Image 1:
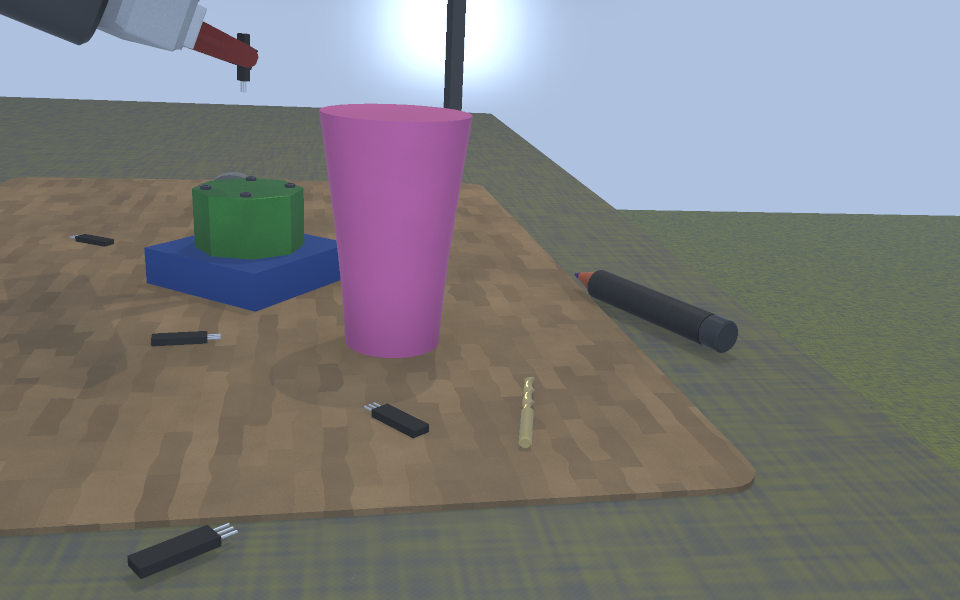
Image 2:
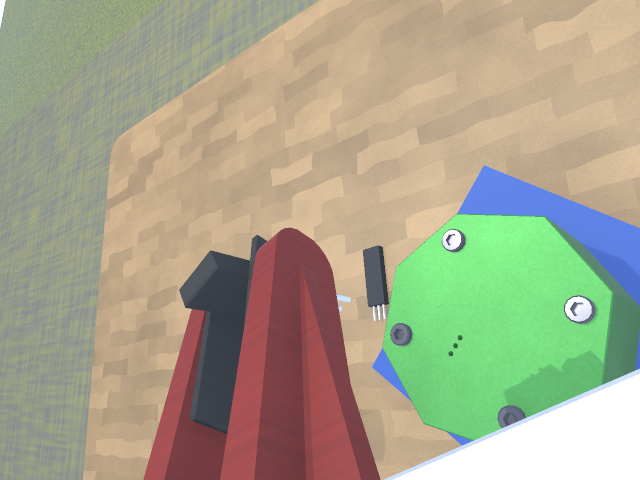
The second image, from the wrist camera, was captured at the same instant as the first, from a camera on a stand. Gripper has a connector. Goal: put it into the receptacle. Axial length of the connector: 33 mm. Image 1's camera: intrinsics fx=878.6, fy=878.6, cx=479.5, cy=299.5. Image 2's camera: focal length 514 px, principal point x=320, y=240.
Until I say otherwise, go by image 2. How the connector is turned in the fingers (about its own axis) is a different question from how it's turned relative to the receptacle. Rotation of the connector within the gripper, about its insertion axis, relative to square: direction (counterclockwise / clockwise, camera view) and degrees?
counterclockwise, 12°
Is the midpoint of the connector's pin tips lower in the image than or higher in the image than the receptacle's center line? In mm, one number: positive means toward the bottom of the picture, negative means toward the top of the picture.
-4.4
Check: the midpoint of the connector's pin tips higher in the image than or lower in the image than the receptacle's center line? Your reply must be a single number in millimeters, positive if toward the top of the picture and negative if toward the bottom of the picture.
4.4
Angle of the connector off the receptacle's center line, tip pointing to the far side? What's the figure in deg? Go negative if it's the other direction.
-2
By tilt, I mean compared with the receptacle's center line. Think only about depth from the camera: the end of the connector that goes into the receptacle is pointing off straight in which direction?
Toward the camera
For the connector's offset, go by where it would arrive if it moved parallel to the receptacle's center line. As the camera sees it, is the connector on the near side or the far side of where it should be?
the near side
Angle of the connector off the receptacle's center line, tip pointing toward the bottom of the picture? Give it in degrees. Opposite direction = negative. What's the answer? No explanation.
1
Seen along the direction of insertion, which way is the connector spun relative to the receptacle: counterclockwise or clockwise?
It's spun clockwise.
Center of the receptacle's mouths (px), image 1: x=241, y=185
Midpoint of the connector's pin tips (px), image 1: x=243, y=92
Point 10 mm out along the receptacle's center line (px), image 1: x=240, y=168
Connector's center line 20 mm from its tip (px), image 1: x=243, y=56
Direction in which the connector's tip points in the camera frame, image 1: [-0.07, 0.96, 0.28]
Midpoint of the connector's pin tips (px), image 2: x=340, y=308
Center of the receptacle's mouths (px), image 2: x=455, y=345
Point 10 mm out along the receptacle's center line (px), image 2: x=437, y=343
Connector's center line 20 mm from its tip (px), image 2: x=261, y=292
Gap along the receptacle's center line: 55.0 mm
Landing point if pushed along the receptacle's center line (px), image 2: x=466, y=330
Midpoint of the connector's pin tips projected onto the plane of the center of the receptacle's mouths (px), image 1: x=246, y=186
